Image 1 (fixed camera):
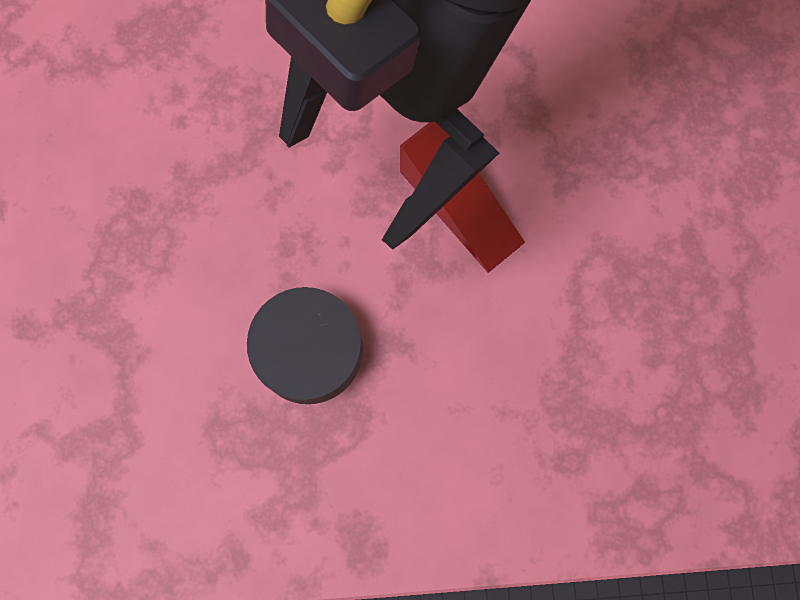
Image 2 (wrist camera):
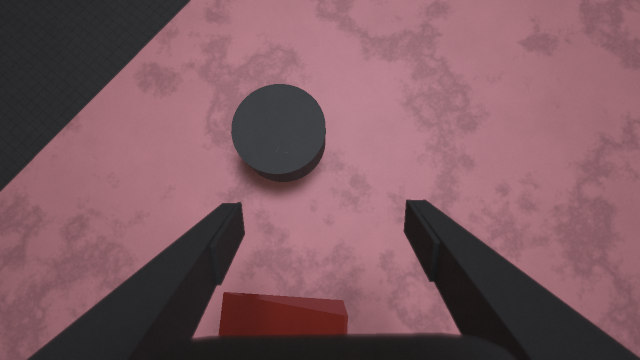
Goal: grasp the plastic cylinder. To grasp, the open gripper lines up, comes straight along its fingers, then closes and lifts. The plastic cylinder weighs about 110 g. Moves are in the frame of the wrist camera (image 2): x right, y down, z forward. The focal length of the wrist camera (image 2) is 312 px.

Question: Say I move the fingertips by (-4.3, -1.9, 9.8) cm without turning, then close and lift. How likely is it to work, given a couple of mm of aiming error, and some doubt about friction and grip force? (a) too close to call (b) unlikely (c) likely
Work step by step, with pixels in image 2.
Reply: Open fingertips: (218, 177) and (313, 176)
Their height above the table: 1.6 cm
Way in: clear.
The fingers overlap it by 1.4 cm from their tips.
They only catch its edge, so the first finger pushes it aside.
Answer: b
